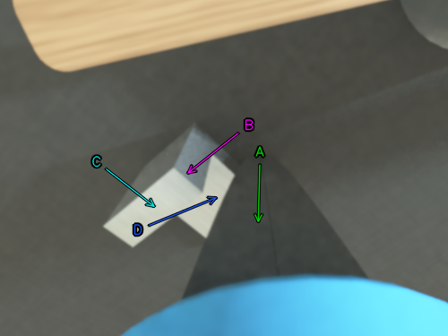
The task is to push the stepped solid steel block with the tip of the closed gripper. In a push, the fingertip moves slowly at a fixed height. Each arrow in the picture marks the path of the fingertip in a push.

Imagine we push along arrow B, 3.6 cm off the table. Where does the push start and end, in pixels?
From [238, 133] to [188, 172]

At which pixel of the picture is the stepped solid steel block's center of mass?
[199, 190]

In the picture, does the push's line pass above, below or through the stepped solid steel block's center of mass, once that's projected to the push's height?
Above it

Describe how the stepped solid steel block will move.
It slides, and turns counterclockwise by about 15° (seen from above).
